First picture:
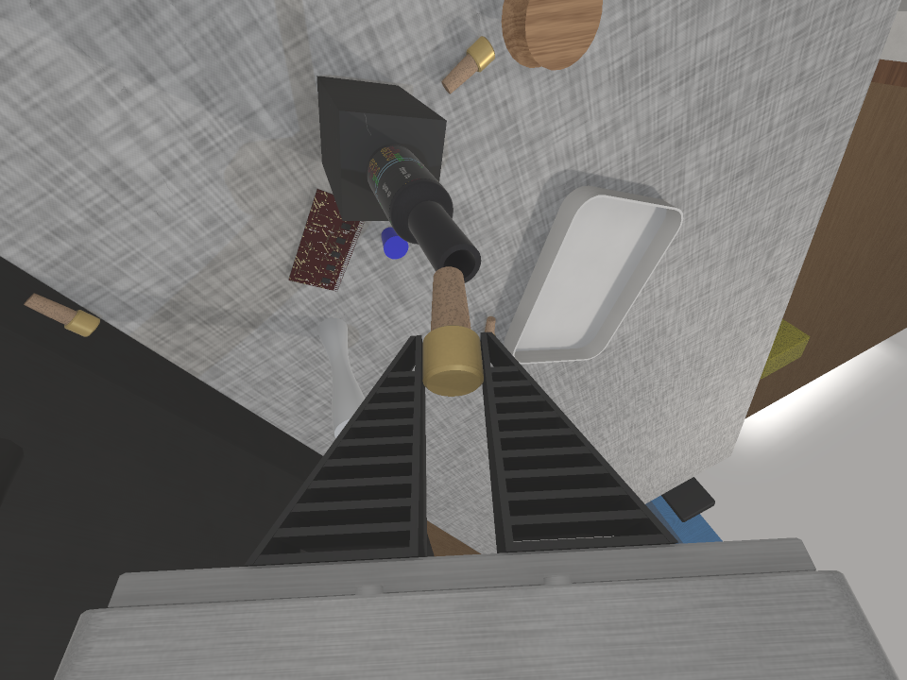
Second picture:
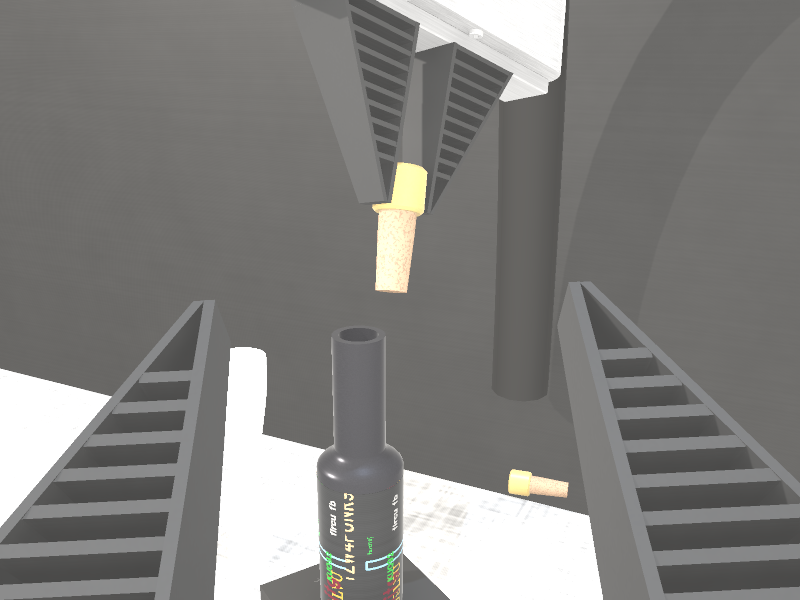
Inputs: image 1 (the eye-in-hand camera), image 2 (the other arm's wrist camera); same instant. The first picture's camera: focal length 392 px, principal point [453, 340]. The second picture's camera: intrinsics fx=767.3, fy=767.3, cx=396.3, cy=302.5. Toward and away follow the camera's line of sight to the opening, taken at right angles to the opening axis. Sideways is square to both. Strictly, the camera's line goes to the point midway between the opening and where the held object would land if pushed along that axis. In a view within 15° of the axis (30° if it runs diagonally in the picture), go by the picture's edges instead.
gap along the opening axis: 14 mm
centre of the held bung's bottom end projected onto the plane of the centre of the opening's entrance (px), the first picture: [435, 257]
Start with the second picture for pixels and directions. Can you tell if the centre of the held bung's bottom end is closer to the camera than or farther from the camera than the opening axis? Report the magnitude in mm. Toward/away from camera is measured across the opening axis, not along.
2 mm farther
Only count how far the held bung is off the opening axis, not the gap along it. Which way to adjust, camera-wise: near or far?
Near.
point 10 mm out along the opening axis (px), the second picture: [358, 305]
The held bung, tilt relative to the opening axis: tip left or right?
left
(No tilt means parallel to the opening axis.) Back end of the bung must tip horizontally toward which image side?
Left
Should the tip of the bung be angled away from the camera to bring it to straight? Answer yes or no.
yes
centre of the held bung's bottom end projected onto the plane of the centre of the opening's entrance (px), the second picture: [391, 332]
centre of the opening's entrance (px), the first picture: [459, 265]
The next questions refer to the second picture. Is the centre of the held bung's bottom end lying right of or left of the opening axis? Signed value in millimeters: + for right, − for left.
11
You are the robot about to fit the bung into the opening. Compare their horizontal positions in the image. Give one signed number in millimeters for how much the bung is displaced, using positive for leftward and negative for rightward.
-11 mm
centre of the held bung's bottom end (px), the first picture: [448, 277]
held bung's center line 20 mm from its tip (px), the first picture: [450, 324]
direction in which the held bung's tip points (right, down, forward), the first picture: [-0.04, -0.82, 0.58]
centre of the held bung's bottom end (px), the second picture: [391, 291]
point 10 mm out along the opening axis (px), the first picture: [469, 279]
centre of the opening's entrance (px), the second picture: [358, 334]
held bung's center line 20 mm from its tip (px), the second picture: [396, 230]
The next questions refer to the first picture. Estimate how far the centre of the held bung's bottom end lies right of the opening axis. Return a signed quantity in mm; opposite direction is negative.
-6
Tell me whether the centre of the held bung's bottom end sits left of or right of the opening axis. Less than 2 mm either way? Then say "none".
left
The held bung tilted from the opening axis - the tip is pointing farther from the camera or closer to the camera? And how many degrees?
3 degrees closer
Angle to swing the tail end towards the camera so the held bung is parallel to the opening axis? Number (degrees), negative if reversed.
3
